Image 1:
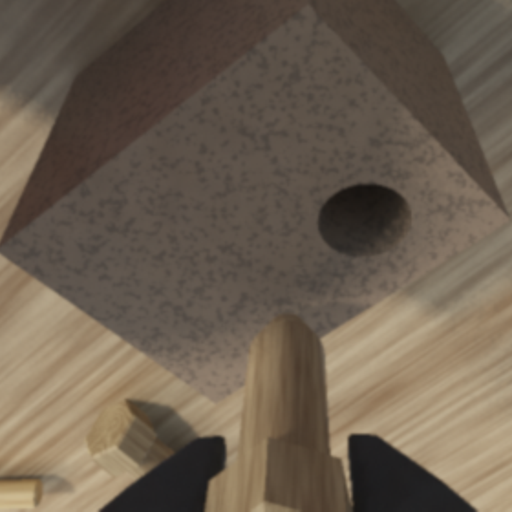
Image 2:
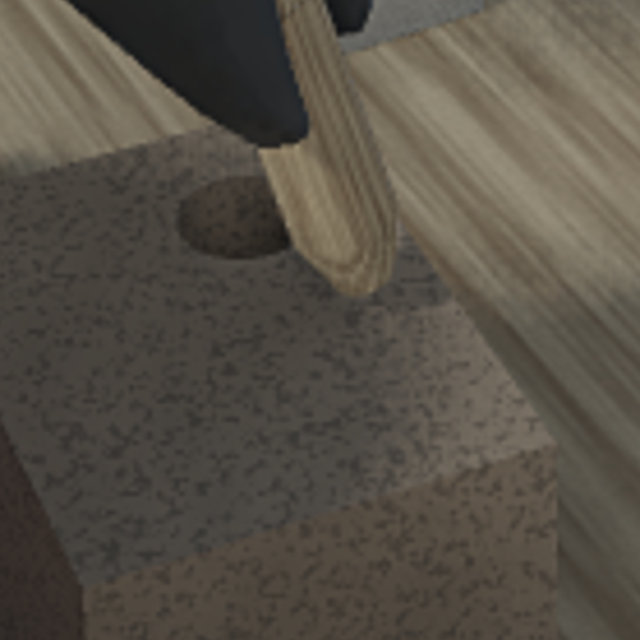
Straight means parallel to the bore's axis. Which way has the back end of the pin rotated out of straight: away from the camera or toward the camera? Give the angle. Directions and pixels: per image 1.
Toward the camera, 17°
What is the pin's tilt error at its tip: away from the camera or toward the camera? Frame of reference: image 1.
The tip is off by 17° away from the camera.
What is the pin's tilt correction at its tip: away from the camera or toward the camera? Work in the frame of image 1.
The tip needs 17° toward the camera.
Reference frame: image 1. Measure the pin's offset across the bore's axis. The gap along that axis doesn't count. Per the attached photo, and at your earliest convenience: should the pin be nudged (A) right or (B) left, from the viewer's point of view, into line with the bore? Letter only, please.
A
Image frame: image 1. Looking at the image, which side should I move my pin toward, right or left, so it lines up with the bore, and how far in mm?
Right, 10 mm
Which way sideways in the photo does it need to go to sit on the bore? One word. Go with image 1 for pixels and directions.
right
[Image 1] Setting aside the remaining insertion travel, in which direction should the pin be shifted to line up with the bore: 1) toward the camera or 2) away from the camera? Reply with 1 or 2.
1
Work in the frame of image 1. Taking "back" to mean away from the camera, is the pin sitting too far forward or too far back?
too far back
